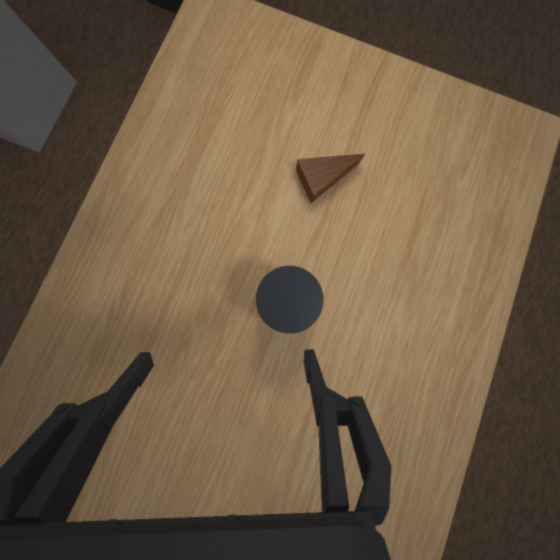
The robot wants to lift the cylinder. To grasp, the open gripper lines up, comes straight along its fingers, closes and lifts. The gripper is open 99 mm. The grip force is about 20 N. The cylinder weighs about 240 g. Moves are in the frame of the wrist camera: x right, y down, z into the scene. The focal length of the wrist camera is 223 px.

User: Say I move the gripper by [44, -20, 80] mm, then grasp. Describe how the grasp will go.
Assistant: It's held firmly, and lifts cleanly.

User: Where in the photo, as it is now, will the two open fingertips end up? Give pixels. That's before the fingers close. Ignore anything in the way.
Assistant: [241, 311] and [338, 309]

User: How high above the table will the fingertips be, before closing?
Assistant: 66 mm
